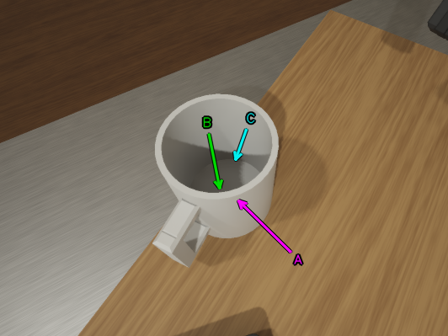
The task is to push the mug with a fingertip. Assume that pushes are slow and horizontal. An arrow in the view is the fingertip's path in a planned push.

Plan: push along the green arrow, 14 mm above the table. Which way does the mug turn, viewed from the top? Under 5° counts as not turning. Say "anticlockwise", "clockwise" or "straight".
straight
